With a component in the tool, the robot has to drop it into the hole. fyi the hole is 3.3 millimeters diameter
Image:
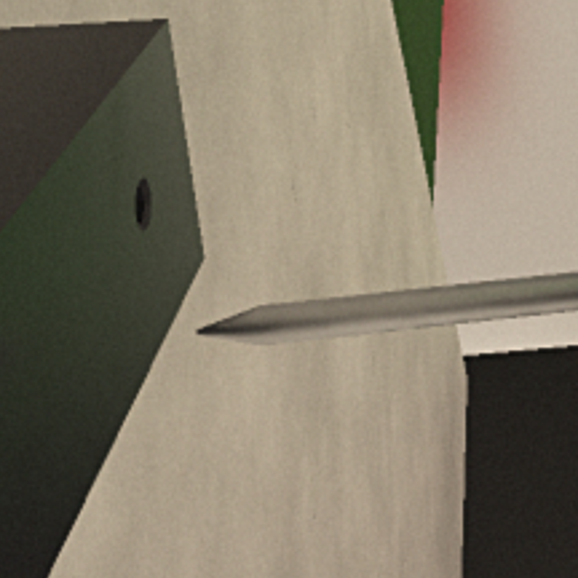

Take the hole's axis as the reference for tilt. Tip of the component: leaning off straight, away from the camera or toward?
Toward
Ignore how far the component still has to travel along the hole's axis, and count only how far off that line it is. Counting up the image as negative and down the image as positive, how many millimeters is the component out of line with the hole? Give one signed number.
+10.1 mm
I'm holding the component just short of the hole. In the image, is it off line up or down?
down
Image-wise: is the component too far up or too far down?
Too far down
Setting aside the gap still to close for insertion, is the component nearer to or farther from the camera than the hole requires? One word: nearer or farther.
nearer
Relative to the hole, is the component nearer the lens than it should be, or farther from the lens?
Nearer
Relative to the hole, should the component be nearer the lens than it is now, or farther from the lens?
Farther
